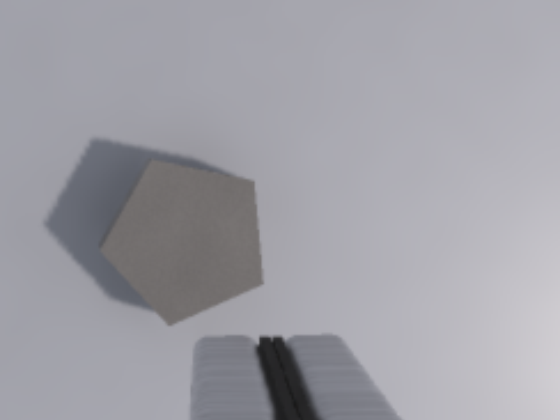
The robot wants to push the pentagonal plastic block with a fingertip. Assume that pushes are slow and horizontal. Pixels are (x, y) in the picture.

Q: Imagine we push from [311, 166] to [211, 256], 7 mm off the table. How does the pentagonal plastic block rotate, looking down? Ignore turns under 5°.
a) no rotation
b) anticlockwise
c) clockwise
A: c
